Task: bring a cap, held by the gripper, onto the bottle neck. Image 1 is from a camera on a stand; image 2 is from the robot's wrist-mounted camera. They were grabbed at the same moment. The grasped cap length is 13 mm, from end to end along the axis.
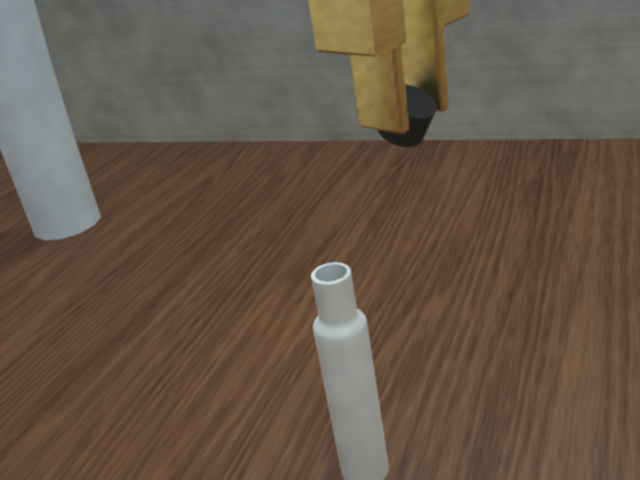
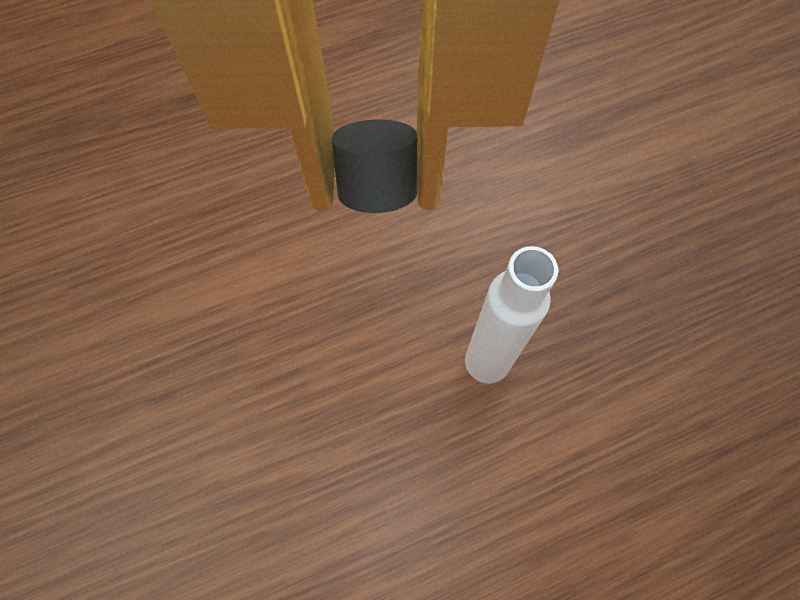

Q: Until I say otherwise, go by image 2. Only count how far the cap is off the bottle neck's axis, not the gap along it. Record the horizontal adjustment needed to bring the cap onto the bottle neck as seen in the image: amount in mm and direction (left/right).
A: 40.1 mm right
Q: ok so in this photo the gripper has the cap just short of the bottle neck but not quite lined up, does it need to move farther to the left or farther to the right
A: farther to the right
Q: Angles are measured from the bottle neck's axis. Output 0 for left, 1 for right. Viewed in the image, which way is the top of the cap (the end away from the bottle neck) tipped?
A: 0
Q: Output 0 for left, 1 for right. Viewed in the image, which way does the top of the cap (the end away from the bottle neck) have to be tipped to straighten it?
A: 1
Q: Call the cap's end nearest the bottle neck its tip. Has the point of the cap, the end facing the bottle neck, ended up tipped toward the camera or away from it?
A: Toward the camera
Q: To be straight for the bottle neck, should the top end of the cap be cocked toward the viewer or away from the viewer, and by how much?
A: Toward the viewer, 29.0°
